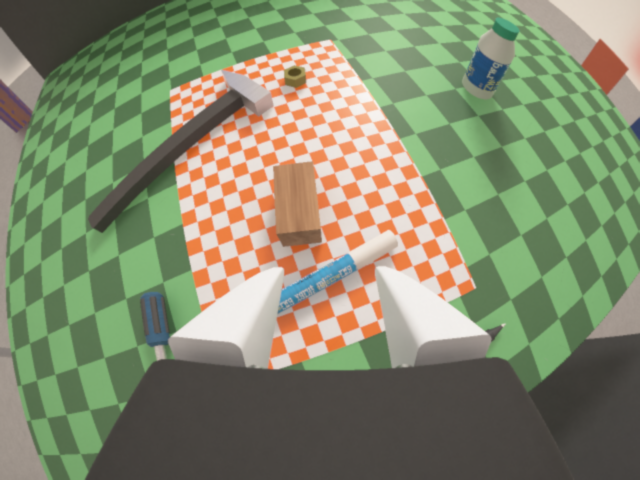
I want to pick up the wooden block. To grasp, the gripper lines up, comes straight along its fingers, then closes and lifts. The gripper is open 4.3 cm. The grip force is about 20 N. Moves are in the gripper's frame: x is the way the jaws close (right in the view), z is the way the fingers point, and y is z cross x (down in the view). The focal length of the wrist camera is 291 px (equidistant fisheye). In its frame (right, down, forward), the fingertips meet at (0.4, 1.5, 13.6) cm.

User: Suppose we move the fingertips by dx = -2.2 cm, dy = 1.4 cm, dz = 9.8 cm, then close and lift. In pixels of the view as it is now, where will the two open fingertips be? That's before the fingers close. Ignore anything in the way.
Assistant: (274, 229) and (328, 228)

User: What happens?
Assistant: It's held firmly, and lifts cleanly.

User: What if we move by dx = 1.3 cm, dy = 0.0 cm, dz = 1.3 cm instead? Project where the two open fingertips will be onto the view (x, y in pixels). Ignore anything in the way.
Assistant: (313, 259) and (396, 258)

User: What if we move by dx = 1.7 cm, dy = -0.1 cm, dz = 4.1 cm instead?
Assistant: (322, 237) and (393, 237)
